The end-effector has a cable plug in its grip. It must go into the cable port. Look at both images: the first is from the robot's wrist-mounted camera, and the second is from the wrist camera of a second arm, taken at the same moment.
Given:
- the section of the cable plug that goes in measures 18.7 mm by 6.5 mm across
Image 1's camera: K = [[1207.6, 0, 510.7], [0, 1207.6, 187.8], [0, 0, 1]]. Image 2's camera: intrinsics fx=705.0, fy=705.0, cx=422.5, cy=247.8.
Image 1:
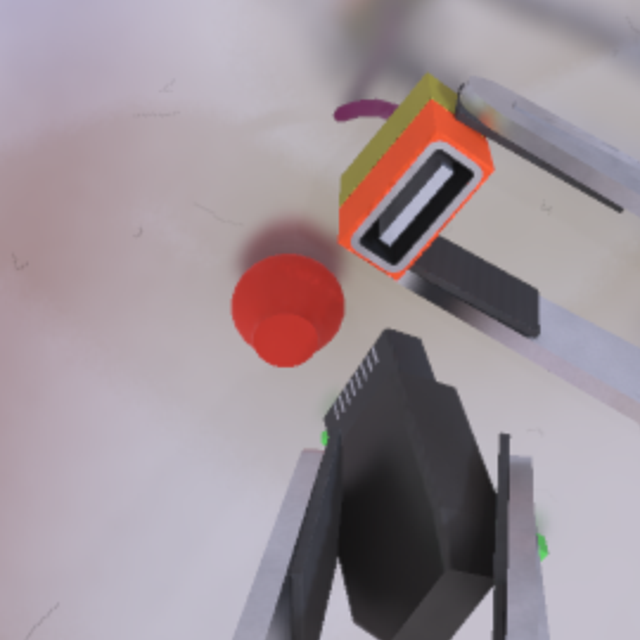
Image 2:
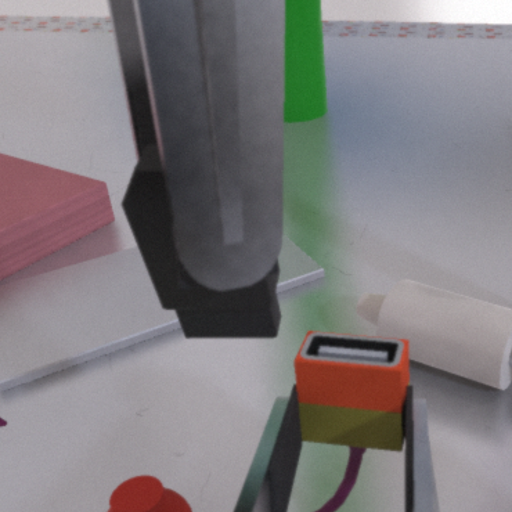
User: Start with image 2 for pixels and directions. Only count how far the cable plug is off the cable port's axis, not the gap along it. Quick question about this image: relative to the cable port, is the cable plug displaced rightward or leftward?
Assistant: It's displaced leftward.
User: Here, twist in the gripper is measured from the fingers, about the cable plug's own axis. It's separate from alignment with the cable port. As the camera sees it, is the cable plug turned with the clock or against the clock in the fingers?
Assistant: with
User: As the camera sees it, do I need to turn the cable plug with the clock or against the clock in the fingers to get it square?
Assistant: against
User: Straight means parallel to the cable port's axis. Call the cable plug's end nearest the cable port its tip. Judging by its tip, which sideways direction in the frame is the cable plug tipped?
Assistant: Right
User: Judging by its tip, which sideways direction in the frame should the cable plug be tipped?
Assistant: Left
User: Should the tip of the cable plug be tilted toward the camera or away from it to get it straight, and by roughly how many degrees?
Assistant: Toward the camera, 13°
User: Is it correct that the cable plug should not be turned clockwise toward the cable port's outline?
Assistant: No
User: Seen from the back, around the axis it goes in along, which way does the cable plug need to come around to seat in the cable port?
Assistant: Clockwise
